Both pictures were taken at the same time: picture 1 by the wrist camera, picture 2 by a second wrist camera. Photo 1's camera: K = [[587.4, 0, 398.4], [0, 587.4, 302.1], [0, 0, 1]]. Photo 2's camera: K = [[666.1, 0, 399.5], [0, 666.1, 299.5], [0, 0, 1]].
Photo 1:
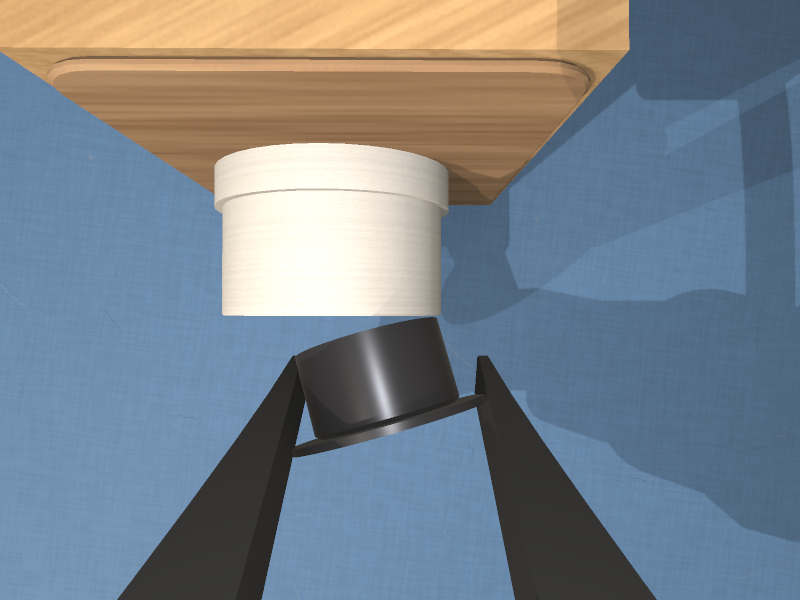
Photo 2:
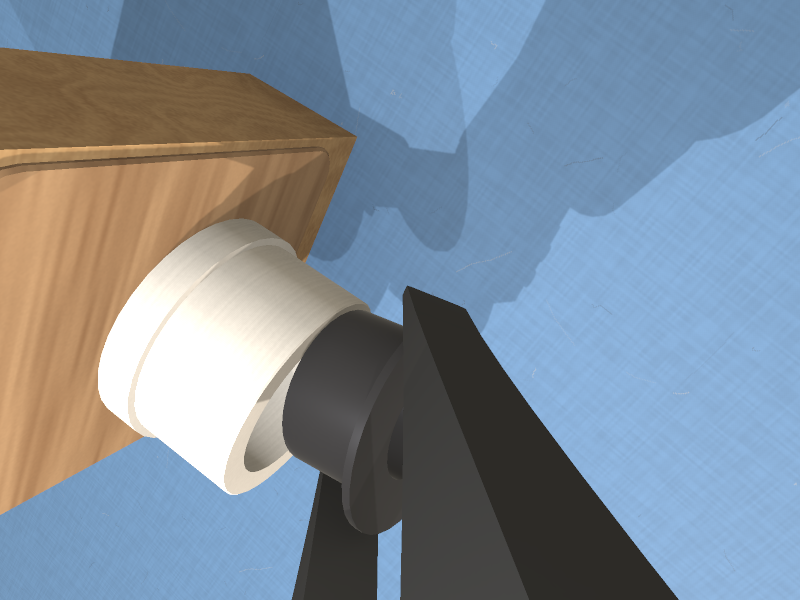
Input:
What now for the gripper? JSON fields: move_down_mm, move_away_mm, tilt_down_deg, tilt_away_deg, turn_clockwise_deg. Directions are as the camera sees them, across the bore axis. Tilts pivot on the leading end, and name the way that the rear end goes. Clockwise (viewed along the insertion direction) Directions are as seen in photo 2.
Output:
{"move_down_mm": 7.4, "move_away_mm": 5.0, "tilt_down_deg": 8, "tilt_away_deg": 15, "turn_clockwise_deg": 0}

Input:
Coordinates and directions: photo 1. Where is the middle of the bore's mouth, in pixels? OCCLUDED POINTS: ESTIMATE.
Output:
(333, 315)

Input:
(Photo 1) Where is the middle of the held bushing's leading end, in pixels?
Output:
(366, 338)

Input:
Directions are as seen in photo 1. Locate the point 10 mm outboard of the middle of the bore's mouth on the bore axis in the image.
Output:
(333, 352)

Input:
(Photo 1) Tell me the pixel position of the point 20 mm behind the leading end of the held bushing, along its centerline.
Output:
(386, 411)

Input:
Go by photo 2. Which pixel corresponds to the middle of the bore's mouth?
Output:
(304, 398)

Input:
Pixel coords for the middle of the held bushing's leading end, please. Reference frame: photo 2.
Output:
(337, 385)

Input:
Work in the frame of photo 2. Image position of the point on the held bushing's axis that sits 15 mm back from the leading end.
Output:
(386, 409)

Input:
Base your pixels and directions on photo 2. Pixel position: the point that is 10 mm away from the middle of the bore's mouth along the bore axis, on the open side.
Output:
(335, 421)

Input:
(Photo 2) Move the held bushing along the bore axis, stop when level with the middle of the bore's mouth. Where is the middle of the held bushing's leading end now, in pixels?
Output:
(317, 371)

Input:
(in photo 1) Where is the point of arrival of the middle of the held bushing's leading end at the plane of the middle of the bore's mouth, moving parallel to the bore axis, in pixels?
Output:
(367, 315)
